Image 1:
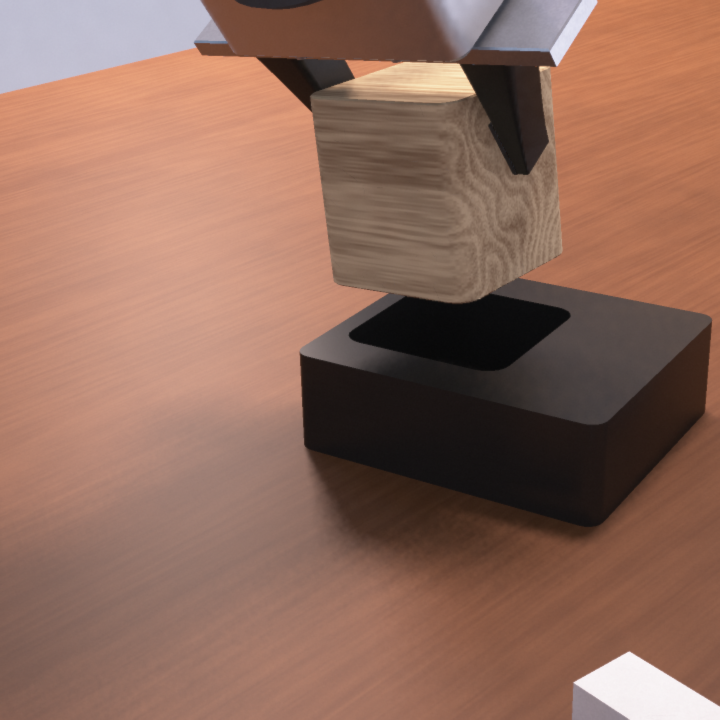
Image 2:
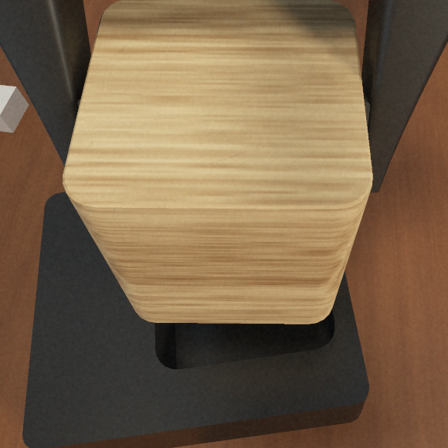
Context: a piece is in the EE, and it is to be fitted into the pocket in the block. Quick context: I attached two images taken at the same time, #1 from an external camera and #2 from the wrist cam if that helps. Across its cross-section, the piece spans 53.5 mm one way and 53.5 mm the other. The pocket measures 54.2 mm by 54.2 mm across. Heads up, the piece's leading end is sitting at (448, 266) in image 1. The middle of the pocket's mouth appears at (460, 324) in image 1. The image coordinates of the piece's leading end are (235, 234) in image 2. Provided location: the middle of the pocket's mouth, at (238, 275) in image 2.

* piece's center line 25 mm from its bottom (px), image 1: (440, 186)
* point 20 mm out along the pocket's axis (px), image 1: (460, 263)
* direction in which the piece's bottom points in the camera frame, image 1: [0.11, 0.93, 0.36]
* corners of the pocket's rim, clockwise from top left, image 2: (152, 215), (309, 191), (339, 346), (155, 372)
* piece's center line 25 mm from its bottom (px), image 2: (231, 184)
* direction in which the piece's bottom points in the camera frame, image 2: [0.00, 0.48, 0.88]
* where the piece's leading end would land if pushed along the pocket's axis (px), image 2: (244, 264)
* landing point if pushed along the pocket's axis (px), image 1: (448, 326)
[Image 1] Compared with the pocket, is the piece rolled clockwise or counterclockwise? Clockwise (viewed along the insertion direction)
clockwise
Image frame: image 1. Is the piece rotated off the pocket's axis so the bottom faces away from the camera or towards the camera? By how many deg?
3° towards
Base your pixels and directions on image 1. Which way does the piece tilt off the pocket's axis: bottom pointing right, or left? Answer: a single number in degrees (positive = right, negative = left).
5
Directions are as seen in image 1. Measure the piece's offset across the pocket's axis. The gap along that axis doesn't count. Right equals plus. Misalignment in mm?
-3.9 mm
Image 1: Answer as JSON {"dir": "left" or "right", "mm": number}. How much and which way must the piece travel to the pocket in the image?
{"dir": "right", "mm": 3.9}
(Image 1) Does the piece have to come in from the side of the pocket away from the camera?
No
